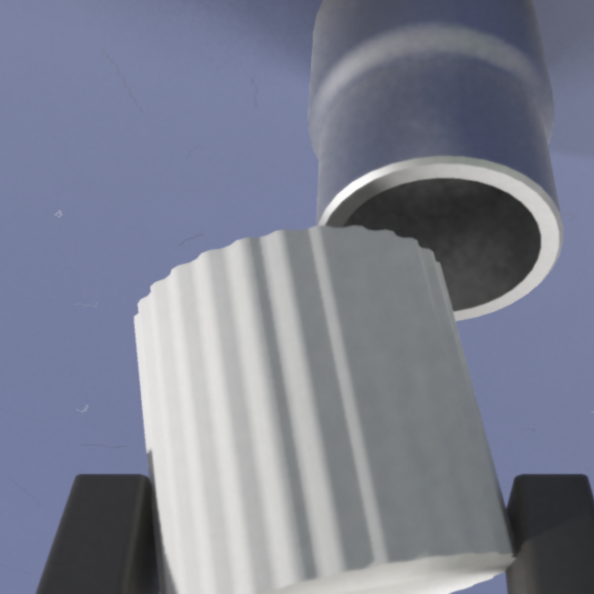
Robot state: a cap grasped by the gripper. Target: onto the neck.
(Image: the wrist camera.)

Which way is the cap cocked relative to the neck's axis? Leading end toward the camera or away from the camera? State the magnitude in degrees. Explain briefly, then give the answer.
If it were straight, the cap would be seen about 52° from end-on
It's seen about 65° from end-on
Its rear end leans 65 - 52 = 13° away from the camera, so its leading end points toward the camera
=> 13° toward
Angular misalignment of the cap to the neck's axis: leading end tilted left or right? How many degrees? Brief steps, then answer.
Leading end at [292, 305]
20 mm back along its center line: [324, 484]
If it were straight, that would be at [280, 471]
The difference has a component of 41.5 px right
At about 10.28 px/mm, that's 41.5 / 10.28 = 4.0 mm
Its rear end leans asin(4.0 / 20) = 12° that way, so its leading end points left
=> 12° left
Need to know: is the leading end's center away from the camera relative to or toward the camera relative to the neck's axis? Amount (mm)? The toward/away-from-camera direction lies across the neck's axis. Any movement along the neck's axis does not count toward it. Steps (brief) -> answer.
Leading end at [292, 305], neck at [438, 251]
Gap along the axis ≈ 6.3 mm
Pushed straight on, it lands at [295, 262]
Its miss has a component of 11.6 px away from the camera
Scale that way ≈ 5.81 px/mm
Offset = 11.6 / 5.81 = 2.0 mm
=> 2.0 mm away
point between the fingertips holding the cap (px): [333, 505]
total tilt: 18°
